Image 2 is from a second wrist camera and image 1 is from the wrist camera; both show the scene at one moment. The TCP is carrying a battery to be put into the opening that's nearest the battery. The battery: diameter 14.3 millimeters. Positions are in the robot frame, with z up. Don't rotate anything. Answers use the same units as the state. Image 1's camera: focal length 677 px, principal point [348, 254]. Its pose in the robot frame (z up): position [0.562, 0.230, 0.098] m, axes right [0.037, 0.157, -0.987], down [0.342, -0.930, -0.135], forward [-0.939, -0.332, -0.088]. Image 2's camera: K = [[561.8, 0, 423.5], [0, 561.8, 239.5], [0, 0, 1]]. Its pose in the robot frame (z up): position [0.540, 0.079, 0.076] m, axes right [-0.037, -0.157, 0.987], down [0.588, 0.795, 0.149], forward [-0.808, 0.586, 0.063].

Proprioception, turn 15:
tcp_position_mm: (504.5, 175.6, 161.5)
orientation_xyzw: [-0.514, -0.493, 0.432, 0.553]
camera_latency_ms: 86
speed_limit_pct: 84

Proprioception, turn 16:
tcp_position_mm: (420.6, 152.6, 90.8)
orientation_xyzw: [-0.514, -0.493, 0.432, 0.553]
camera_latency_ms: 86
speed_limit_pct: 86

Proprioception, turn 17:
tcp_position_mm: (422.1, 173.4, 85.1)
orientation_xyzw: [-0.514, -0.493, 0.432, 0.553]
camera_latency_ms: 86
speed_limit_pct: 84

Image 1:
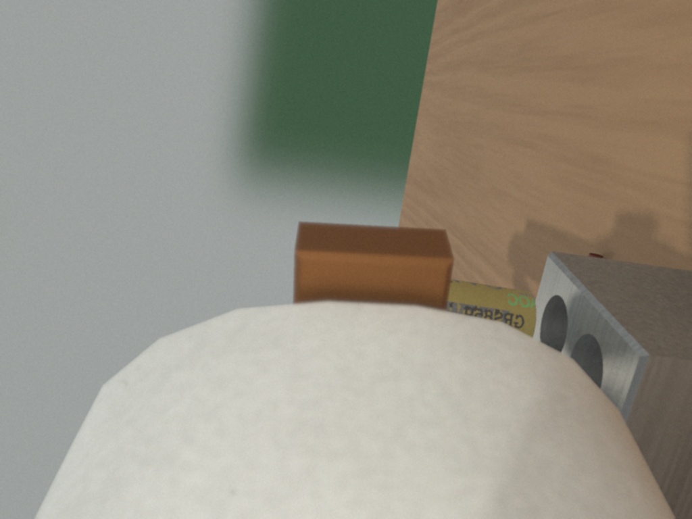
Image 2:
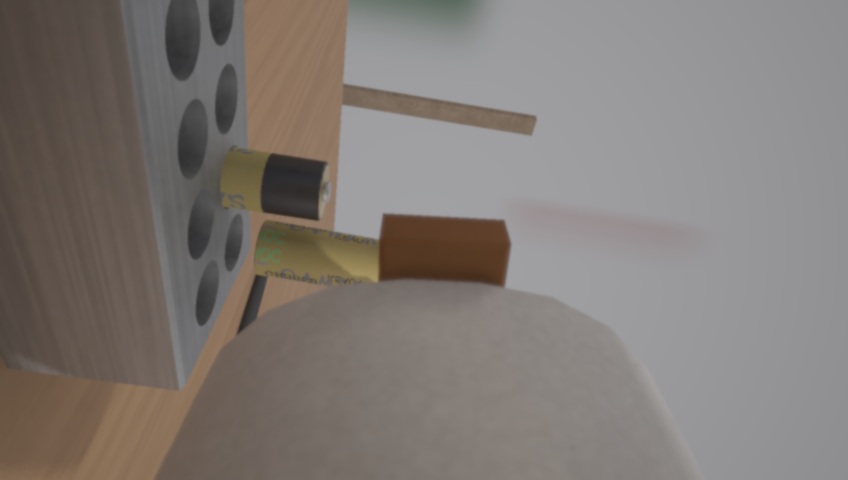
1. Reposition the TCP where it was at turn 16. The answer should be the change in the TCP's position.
(-1.5, -20.8, 5.7)
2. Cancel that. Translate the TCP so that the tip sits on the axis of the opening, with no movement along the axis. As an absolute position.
(422.3, 173.2, 85.1)
